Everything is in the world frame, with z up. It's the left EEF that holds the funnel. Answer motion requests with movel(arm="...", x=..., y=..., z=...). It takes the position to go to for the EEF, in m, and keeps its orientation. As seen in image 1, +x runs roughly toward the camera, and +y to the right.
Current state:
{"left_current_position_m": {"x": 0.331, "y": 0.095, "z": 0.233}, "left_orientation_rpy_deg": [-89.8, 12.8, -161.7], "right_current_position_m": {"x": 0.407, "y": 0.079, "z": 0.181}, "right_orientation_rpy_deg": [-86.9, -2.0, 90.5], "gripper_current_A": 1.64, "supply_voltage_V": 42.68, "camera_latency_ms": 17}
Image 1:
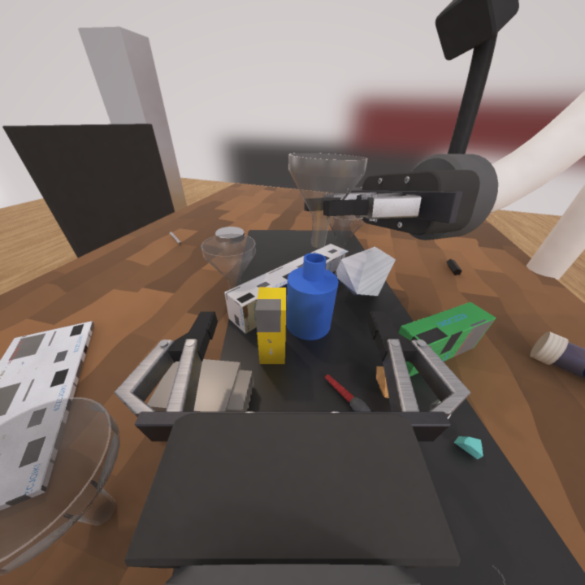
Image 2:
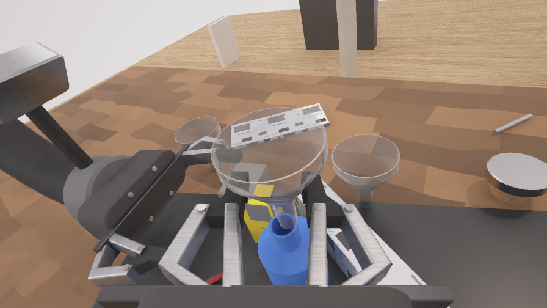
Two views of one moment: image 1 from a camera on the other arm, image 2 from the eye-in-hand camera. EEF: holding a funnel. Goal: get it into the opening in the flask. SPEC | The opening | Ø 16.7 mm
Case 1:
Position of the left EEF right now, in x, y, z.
{"x": 0.331, "y": 0.095, "z": 0.233}
